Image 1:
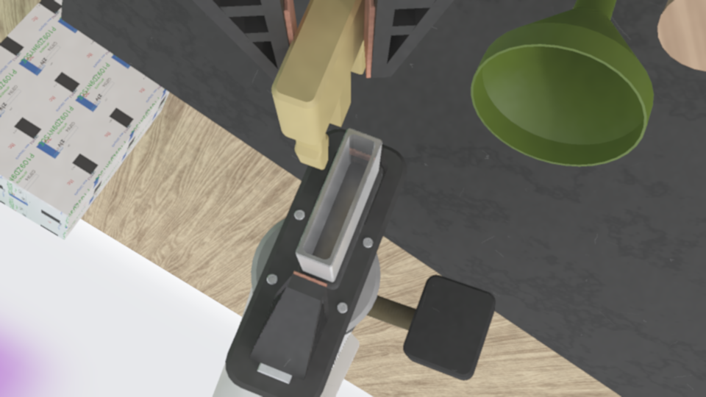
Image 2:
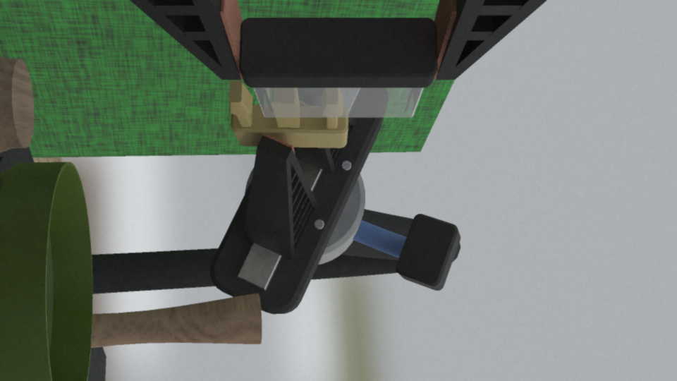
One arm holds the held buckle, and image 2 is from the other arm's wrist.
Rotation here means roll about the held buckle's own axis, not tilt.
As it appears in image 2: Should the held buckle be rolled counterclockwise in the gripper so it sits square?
No
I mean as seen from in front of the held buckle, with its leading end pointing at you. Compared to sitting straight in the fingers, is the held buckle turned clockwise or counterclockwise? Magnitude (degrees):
24° counterclockwise
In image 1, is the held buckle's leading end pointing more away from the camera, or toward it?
Away
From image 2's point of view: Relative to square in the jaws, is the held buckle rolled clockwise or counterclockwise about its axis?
Counterclockwise
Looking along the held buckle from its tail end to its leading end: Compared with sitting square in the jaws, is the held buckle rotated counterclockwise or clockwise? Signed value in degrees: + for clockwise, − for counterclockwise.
24
